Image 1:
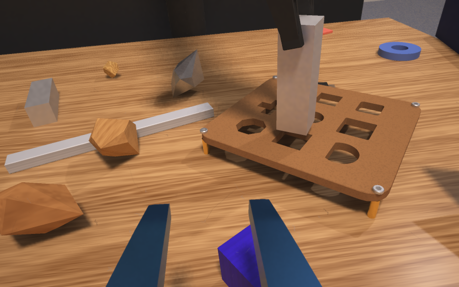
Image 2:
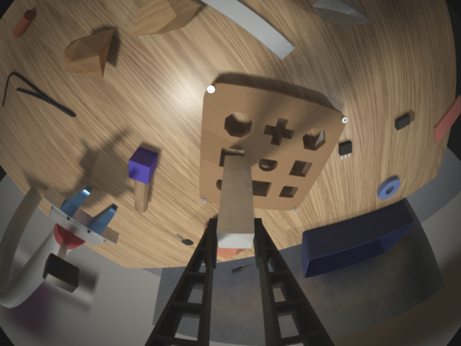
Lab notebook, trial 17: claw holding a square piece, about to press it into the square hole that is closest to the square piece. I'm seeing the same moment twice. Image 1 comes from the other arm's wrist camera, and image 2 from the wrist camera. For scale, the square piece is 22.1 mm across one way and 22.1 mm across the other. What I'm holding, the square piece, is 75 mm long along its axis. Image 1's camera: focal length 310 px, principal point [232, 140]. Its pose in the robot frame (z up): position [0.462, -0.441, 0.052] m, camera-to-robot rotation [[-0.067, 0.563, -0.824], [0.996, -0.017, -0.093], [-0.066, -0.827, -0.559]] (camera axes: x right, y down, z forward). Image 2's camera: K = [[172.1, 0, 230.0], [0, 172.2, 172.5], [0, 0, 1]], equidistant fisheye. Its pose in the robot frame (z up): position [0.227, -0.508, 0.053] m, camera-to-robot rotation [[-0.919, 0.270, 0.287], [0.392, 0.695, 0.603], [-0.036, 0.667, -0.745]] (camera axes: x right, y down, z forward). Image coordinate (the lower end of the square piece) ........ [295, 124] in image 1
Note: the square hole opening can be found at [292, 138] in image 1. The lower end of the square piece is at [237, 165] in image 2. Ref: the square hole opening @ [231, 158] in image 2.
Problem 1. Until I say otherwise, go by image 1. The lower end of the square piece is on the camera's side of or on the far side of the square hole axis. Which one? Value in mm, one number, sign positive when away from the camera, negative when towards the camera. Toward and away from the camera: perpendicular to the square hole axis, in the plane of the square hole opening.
+4.9
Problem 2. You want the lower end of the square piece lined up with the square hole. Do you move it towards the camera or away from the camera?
towards
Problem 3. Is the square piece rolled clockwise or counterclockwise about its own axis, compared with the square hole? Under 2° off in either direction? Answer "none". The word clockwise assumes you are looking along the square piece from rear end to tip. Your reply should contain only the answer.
counterclockwise
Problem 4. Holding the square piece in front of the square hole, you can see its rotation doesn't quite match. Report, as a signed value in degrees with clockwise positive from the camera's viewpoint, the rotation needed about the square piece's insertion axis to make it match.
+8 degrees
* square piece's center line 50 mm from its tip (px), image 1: [299, 59]
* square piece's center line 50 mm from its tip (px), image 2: [236, 210]
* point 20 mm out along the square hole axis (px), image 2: [231, 172]
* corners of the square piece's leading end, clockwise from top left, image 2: [225, 155], [250, 156], [248, 174], [225, 174]
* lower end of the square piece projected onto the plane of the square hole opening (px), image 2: [237, 159]
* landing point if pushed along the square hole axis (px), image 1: [295, 134]
